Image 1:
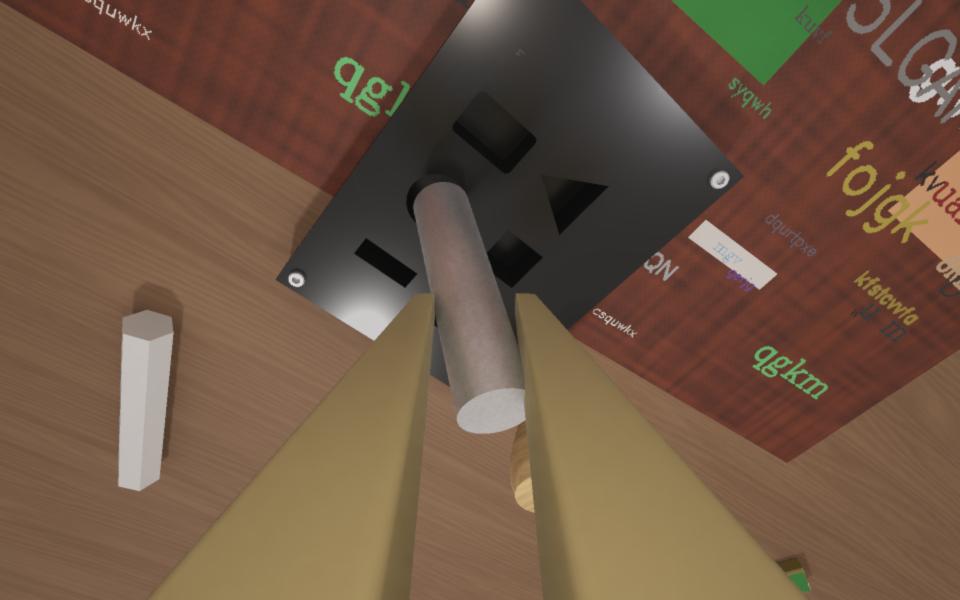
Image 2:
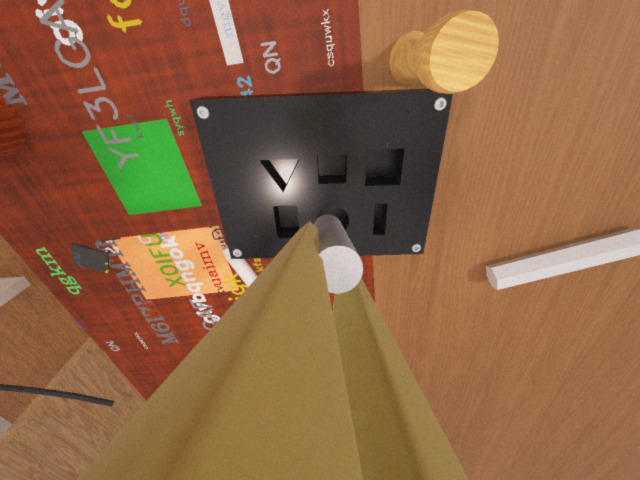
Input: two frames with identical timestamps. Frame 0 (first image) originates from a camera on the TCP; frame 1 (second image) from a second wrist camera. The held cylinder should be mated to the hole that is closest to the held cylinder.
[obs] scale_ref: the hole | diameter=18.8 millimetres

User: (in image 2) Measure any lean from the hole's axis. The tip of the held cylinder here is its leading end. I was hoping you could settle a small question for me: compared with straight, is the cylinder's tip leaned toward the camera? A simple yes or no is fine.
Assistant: No

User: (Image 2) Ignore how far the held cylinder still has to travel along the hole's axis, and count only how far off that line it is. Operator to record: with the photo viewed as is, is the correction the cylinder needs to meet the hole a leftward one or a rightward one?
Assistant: Rightward

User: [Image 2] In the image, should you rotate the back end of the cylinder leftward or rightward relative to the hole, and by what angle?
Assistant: Leftward, 3°

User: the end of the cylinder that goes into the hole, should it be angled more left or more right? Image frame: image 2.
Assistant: right
